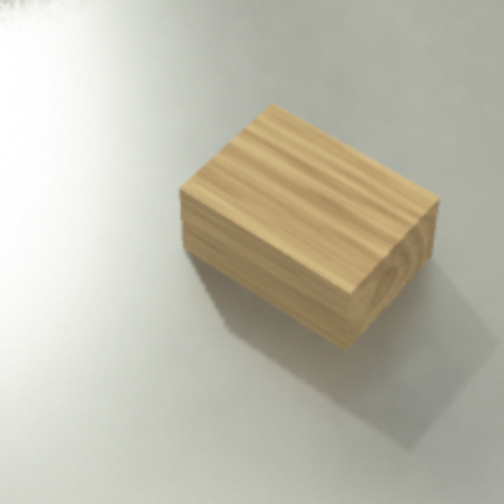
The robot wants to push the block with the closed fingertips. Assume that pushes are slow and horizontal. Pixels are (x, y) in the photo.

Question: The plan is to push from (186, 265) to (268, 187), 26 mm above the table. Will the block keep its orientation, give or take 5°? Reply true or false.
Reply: false
